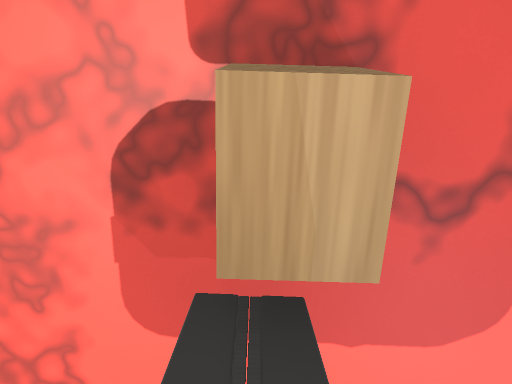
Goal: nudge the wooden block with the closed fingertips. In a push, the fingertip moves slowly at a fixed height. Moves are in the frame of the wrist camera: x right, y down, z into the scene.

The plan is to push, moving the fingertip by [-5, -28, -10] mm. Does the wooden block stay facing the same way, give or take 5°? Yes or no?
No

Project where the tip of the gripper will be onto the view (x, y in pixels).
[222, 212]

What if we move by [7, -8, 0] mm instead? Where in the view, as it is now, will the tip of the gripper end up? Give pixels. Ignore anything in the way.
[281, 298]
